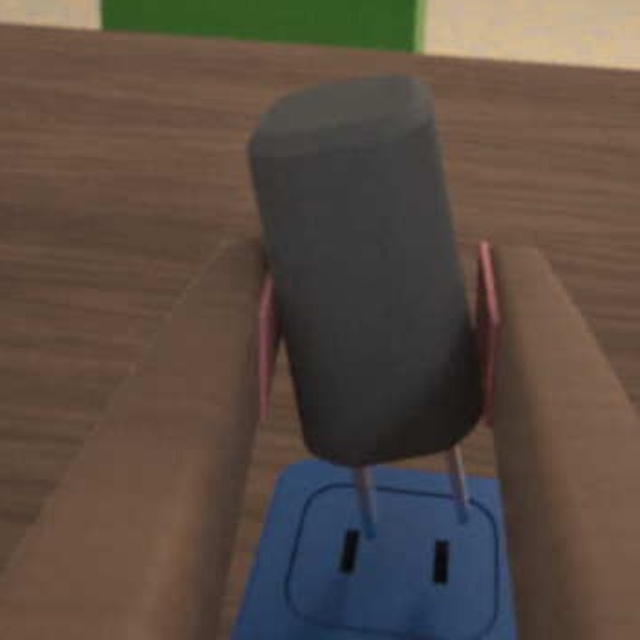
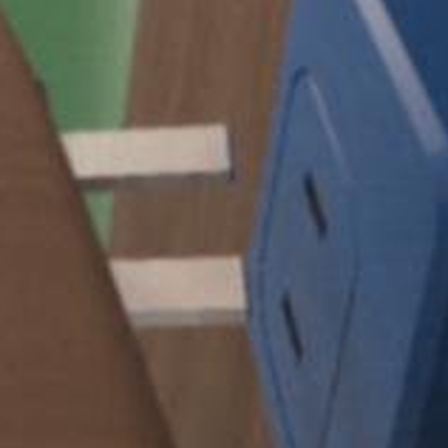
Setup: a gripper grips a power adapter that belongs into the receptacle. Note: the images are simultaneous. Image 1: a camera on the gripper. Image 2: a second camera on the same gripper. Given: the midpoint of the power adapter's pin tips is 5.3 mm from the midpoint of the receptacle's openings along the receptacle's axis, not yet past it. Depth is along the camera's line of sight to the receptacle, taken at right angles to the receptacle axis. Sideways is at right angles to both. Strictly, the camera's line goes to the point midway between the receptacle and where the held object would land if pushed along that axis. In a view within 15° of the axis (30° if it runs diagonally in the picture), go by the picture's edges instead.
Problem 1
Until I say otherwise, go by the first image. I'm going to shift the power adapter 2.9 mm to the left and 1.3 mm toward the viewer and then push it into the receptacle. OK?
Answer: No. Tilt the power adapter's tail end 13° to the right and 6° toward the viewer, pivoting on its tip. Twist it 6° clockwise, as seen from its tail end. Then make that move, and slide it straight in.
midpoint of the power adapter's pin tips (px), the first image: (417, 517)
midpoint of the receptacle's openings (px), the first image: (395, 556)
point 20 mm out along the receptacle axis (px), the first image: (400, 430)
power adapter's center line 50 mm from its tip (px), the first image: (352, 170)
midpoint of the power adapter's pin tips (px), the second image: (241, 222)
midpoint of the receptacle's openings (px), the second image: (303, 267)
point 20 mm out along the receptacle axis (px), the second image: (63, 249)
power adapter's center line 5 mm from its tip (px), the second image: (180, 225)
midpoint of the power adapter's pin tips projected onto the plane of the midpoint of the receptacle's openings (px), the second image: (304, 227)
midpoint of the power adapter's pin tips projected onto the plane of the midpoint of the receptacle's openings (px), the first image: (416, 549)
